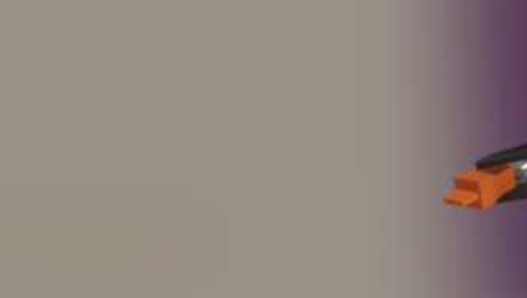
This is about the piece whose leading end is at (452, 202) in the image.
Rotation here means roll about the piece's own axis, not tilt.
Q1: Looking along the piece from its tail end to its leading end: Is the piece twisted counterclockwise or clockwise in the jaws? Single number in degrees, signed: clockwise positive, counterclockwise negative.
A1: -20
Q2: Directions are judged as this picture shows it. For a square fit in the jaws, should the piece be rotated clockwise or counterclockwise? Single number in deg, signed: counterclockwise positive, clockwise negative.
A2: +20
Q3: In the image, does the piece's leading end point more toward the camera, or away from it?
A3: Toward
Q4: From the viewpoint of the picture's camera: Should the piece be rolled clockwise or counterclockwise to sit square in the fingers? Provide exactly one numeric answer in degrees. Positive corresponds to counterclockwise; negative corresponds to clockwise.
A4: +20
